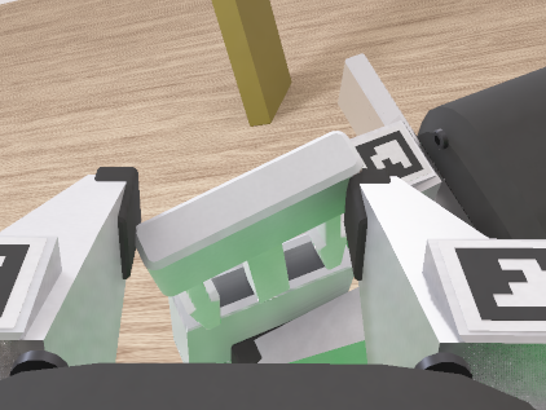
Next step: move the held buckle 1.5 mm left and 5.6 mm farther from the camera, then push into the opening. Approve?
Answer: Not yet. Swing the held buckle's back end 7.2° right and 6.4° farther from the camera, pivoting on its leading end. Then make that move, and slide it straight in.

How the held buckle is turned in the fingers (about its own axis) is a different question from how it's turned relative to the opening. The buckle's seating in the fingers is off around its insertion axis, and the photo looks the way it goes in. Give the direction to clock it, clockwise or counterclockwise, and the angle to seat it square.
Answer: clockwise, 26.0°

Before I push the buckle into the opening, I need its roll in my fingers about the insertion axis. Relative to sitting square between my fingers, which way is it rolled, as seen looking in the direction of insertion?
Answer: Counterclockwise

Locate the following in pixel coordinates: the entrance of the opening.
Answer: (263, 274)

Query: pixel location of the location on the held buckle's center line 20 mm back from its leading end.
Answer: (260, 249)

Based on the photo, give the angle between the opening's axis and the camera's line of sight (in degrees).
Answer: 25.5

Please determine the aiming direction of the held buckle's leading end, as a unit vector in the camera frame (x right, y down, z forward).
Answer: [0.10, 0.40, 0.91]

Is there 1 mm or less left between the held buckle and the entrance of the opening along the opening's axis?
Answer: no

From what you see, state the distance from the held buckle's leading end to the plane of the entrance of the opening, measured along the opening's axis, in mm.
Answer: 7.0

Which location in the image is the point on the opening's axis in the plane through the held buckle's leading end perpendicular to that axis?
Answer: (265, 260)

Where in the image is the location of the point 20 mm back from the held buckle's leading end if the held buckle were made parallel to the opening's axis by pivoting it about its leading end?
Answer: (275, 239)

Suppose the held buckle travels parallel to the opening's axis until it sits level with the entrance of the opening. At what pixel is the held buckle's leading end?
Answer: (267, 299)

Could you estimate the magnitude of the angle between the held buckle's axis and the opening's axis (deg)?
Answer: 9.6
